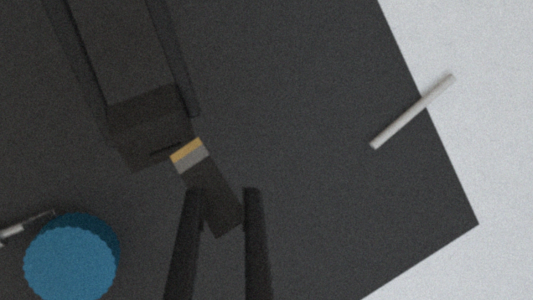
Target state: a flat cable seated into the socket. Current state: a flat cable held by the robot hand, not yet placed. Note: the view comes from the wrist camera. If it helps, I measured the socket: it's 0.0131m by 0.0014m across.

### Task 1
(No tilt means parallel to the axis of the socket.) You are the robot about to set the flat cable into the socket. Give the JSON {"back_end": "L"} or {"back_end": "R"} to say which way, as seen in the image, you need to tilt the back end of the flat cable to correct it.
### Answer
{"back_end": "L"}
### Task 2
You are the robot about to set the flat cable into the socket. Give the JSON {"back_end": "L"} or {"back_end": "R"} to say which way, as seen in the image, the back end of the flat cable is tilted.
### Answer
{"back_end": "R"}
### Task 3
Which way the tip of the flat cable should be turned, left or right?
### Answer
It should be turned to the right.
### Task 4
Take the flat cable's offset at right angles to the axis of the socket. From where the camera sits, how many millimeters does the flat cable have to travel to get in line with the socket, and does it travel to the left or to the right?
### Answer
7 mm, to the left
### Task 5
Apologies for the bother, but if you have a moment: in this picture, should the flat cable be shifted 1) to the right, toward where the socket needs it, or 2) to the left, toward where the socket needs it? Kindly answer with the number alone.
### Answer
2
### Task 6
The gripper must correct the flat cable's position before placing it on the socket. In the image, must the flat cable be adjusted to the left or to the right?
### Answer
To the left
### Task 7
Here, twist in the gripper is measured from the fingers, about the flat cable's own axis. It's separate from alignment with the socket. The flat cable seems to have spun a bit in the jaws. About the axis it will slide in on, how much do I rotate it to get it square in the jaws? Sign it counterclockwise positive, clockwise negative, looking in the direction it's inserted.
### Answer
-23°
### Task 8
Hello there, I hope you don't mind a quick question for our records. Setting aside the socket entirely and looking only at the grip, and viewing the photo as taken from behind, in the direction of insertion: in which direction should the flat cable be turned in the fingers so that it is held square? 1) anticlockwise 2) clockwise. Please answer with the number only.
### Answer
2
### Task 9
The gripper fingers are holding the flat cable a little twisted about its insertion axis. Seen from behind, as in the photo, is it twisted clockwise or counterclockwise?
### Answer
Counterclockwise
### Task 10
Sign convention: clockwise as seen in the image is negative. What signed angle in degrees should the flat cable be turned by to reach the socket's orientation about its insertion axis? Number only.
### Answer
-8
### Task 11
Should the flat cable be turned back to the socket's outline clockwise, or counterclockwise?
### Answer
clockwise
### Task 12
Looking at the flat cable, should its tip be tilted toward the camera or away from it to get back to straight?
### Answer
away
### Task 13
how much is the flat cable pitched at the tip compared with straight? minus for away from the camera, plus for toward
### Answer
+4°
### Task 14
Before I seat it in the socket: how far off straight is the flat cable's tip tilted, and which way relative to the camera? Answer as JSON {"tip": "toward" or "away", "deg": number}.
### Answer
{"tip": "toward", "deg": 4}
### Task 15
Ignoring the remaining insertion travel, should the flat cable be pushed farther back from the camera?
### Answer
Yes.
